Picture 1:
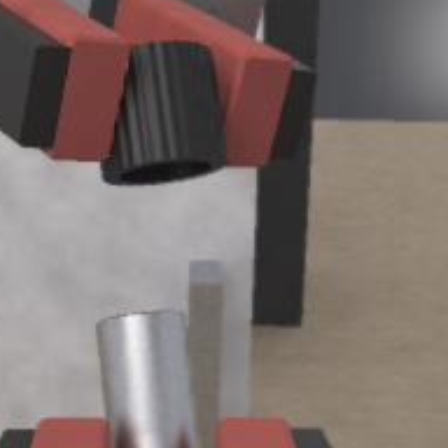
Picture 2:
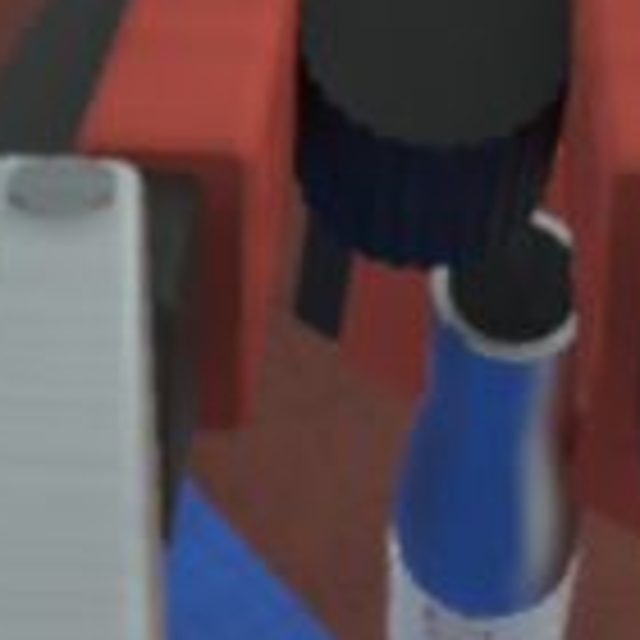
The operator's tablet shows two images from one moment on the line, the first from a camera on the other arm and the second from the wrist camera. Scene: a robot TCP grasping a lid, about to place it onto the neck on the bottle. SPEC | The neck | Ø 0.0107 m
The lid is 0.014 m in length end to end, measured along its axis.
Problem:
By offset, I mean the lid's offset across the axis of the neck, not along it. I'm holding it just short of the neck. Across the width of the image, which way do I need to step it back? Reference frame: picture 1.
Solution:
To the left.

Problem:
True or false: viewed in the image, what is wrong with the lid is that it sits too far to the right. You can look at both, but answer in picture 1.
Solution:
True

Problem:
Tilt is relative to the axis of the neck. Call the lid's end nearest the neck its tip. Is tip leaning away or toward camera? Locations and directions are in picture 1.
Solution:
away

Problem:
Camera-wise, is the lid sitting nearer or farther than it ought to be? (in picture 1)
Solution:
farther

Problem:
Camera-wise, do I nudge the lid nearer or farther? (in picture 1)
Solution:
nearer

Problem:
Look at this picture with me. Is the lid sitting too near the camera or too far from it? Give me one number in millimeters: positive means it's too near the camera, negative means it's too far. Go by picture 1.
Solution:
-4.0 mm
